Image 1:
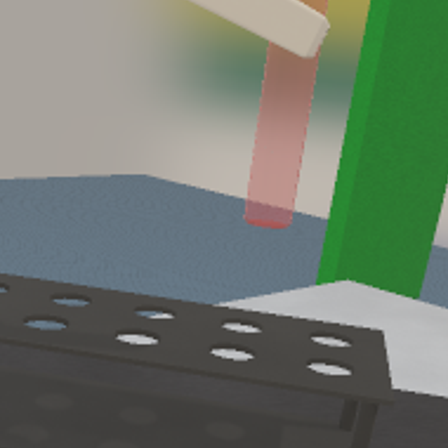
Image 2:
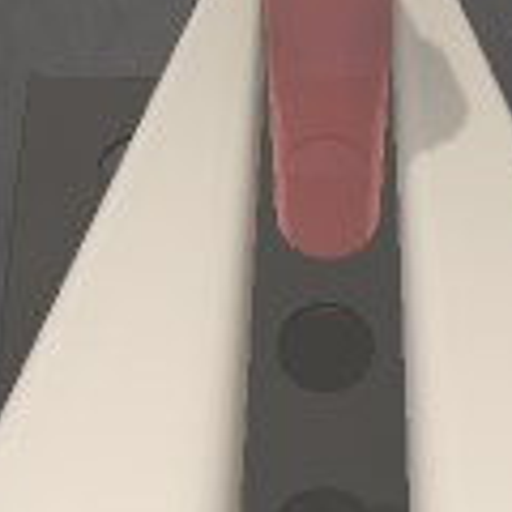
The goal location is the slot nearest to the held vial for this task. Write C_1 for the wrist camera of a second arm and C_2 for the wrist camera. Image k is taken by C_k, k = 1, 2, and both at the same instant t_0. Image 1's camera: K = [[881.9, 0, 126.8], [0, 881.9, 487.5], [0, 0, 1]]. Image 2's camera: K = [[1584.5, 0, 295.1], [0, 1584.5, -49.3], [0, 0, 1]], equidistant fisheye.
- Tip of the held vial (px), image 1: (267, 223)
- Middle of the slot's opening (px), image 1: (232, 351)
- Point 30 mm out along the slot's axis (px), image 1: (248, 246)
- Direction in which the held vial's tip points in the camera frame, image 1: [-0.08, 0.89, 0.45]
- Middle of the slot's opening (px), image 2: (325, 347)
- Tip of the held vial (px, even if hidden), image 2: (327, 215)
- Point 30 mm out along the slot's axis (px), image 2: (326, 265)
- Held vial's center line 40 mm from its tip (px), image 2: (328, 52)
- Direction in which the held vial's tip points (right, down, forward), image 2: [0.01, 0.56, 0.83]
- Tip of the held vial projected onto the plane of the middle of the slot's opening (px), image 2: (326, 322)
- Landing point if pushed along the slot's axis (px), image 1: (246, 353)
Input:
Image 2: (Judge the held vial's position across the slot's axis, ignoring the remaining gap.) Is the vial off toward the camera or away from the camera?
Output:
away from the camera
